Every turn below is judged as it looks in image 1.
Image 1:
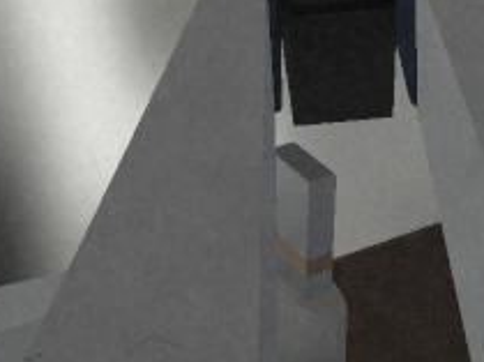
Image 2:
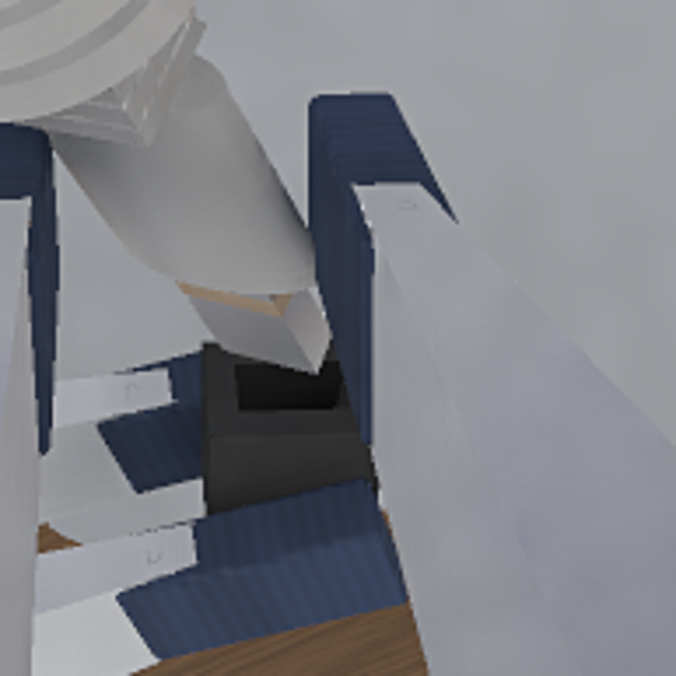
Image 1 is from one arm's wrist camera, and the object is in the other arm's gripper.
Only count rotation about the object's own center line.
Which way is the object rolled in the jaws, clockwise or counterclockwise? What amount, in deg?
counterclockwise, 27°

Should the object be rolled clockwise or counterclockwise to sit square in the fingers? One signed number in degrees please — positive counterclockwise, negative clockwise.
-27
